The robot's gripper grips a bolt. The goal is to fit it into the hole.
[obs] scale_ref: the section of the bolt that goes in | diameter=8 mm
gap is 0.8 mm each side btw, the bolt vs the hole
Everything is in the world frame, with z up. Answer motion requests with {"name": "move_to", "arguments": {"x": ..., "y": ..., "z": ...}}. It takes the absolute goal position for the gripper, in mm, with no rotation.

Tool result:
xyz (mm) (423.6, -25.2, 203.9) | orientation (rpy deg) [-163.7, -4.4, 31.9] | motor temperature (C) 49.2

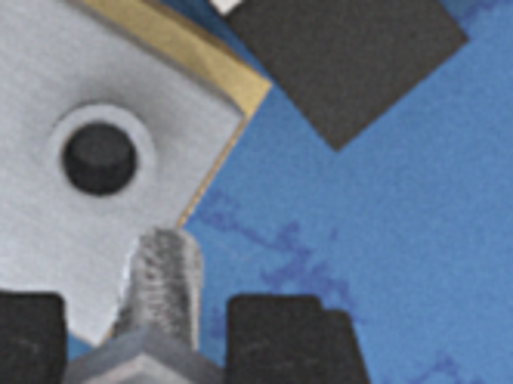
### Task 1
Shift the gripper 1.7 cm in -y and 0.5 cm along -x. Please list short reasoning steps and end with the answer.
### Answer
Now at (423.6, -25.2, 203.9)
Move by (-5.0, -17.0, 0.0)
x: 423.6 - 5.0 = 418.6
y: -25.2 - 17.0 = -42.2
z: 203.9 + 0.0 = 203.9
=> {"name": "move_to", "arguments": {"x": 418.6, "y": -42.2, "z": 203.9}}
